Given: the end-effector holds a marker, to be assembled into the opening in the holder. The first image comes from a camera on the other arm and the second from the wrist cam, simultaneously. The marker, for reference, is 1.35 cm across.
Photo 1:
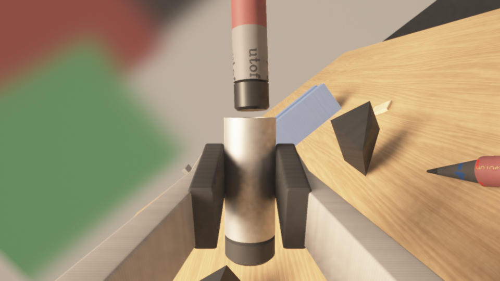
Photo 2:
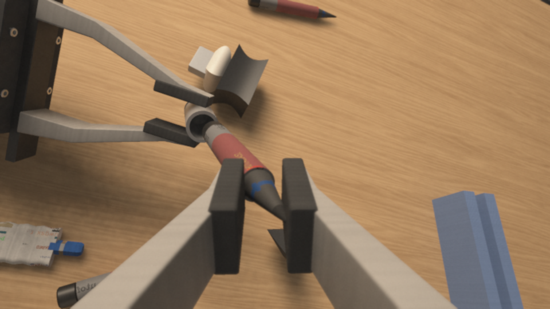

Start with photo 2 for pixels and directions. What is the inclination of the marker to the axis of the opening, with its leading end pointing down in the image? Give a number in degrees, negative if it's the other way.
0.2
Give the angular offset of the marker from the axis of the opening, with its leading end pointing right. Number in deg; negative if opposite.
-5.0
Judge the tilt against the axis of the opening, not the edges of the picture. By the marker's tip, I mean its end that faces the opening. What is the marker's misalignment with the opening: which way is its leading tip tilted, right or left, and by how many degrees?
Left, 5.0 degrees
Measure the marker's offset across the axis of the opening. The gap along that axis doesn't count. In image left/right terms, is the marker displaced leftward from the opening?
No
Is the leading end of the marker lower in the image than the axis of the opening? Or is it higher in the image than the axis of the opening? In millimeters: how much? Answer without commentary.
2.9 mm lower
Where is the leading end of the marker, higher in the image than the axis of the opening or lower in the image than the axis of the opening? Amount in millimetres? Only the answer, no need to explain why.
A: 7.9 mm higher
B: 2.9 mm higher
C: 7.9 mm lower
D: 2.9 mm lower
D
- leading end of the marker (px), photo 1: [252, 110]
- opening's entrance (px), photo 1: [250, 117]
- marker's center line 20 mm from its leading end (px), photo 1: [250, 58]
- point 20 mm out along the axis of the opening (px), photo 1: [250, 61]
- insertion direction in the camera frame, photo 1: [0.00, 1.00, 0.10]
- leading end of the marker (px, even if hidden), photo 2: [213, 132]
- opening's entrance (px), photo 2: [202, 126]
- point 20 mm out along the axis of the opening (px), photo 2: [205, 135]
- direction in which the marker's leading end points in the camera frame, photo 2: [-0.36, -0.29, 0.89]
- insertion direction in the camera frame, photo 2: [-0.28, -0.30, 0.91]
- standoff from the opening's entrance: 2.6 mm
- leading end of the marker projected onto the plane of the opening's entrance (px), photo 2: [213, 131]
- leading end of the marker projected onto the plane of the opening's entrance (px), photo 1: [252, 117]
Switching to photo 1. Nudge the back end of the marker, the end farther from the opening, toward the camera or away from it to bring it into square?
Toward the camera
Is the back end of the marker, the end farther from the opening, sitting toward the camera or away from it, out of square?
Away from it
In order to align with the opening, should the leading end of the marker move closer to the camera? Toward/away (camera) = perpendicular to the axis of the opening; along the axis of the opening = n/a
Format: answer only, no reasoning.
yes
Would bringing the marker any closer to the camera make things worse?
No
